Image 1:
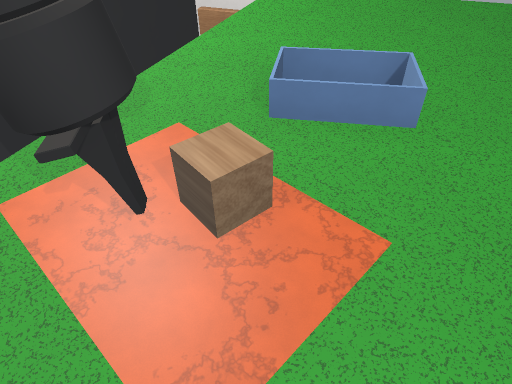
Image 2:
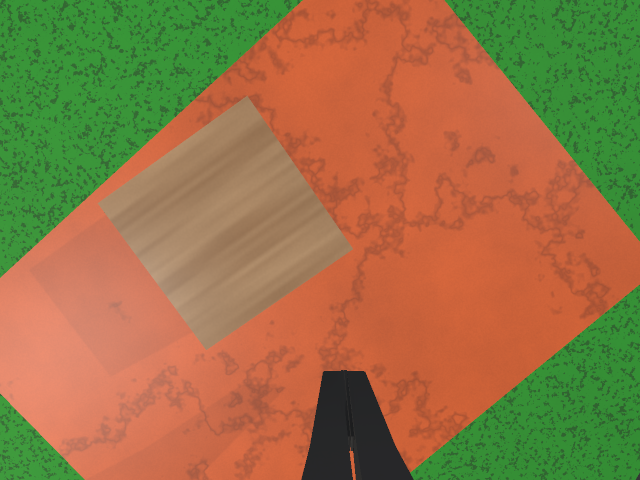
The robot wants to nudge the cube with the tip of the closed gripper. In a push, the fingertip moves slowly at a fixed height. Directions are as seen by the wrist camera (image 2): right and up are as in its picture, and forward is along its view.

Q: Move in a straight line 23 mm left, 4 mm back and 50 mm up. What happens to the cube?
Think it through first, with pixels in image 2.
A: The push goes from (343, 375) to (282, 247).
In image 2, it goes mostly up.
The center of mass is at (243, 222). Projected to the push's height, it's at (239, 223).
The push's line passes right of the center of mass.
Pushing up, right of the center of mass, turns it counterclockwise.
Answer: It slides, and turns counterclockwise by about 5° (seen from above).

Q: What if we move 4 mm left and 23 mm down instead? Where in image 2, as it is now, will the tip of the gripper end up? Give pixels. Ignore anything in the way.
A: (332, 435)
